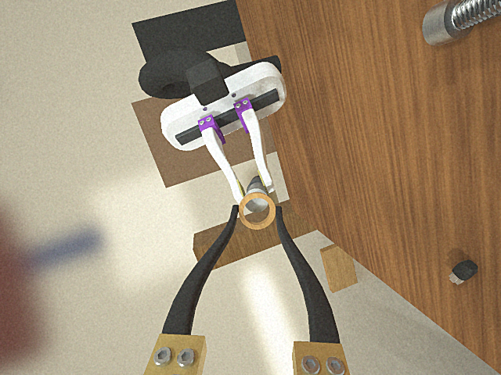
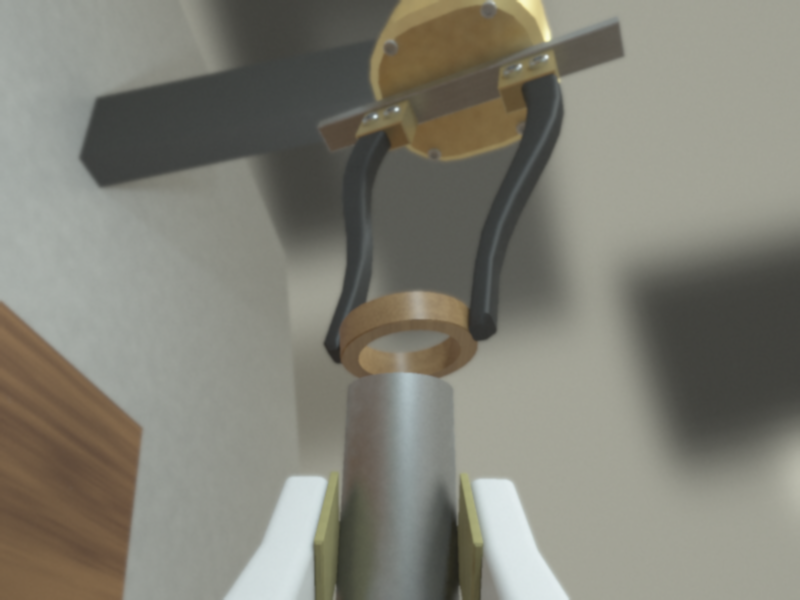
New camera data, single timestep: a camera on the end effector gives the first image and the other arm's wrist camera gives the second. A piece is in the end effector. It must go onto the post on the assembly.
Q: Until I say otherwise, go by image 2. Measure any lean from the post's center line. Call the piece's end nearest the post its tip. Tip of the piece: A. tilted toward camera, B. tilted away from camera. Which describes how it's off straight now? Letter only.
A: A
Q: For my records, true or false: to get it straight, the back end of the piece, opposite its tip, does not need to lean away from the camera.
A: True
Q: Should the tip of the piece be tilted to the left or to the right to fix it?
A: The tip should be tilted to the left.
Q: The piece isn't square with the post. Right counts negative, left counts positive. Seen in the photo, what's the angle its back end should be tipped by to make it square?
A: -6°
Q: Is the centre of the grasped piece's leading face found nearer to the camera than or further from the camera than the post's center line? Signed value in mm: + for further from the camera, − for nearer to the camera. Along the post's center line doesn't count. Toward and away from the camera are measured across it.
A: 5.1
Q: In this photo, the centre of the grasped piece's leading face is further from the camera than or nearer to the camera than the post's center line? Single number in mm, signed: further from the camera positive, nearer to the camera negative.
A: 5.1
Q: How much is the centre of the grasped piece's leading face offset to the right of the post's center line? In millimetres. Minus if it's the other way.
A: 1.7
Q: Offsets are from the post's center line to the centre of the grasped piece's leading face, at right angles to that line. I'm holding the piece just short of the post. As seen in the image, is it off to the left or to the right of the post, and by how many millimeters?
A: To the right, 1.7 mm
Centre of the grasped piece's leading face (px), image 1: (256, 209)
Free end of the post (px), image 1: (256, 200)
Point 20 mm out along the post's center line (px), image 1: (255, 205)
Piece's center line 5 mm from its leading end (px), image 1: (257, 211)
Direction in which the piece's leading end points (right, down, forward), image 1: [-0.09, -0.14, 0.99]
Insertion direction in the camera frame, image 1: [0.05, -0.10, 0.99]
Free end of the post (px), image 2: (400, 390)
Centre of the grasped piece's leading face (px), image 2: (410, 356)
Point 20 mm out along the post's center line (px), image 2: (401, 293)
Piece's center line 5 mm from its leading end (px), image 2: (407, 333)
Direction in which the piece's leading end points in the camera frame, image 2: [0.10, 0.84, -0.54]
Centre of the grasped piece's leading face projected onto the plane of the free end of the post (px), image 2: (409, 399)
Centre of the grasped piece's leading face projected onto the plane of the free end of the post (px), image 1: (256, 207)
